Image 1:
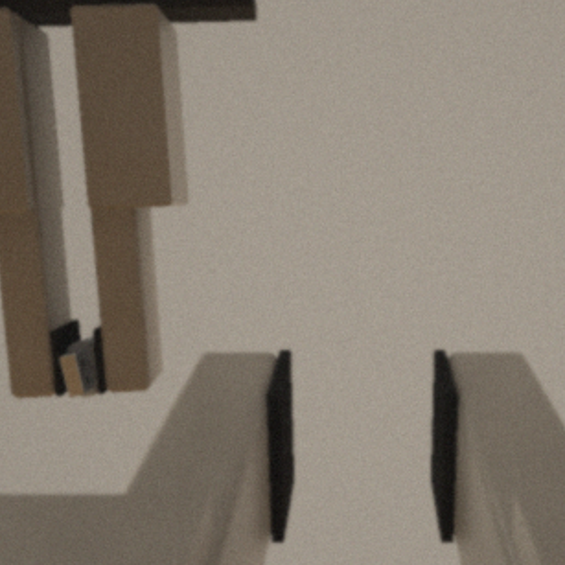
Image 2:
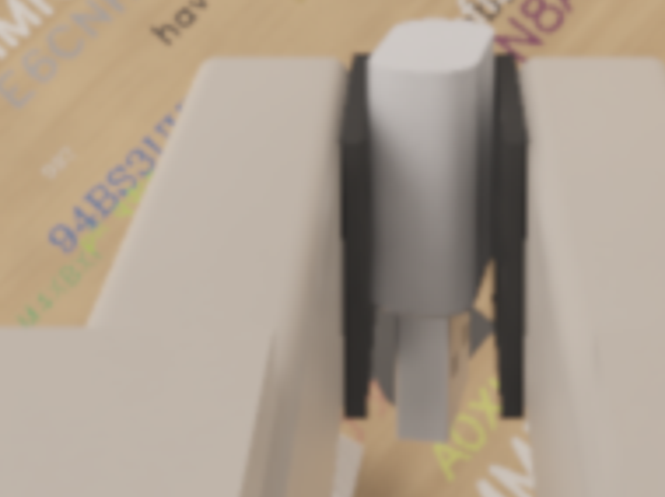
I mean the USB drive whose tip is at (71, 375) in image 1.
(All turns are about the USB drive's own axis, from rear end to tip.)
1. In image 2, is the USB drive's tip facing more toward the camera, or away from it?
Away
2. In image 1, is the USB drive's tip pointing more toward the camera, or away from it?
Toward
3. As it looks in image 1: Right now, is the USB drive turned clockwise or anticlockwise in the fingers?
Anticlockwise
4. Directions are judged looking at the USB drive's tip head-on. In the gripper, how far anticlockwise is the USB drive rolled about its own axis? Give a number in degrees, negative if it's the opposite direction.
10
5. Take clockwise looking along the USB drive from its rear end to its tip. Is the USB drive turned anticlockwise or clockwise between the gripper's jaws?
Clockwise
